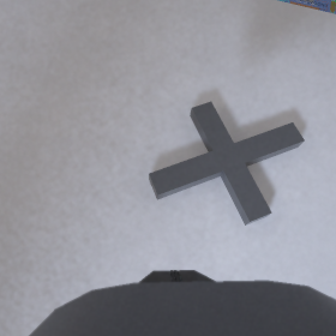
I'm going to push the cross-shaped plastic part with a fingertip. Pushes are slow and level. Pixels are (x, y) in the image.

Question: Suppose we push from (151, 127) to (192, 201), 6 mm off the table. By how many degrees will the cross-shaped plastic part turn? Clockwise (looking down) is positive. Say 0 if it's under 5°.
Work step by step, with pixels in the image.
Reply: In the image, it goes mostly down.
The center of mass is at (227, 159).
The push's line passes left of the center of mass.
Pushing down, left of the center of mass, turns it counterclockwise.
Answer: -32
